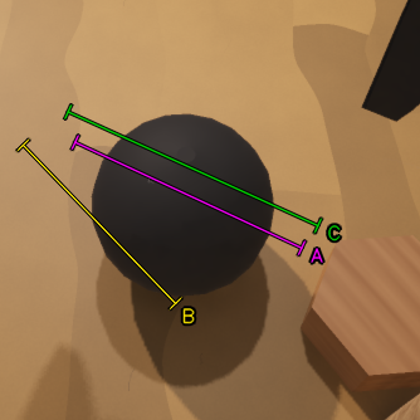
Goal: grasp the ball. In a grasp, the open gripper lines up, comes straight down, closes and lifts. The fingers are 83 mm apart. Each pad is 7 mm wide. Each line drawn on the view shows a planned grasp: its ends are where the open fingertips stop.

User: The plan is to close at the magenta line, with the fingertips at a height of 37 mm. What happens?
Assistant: It's held firmly, and lifts cleanly.
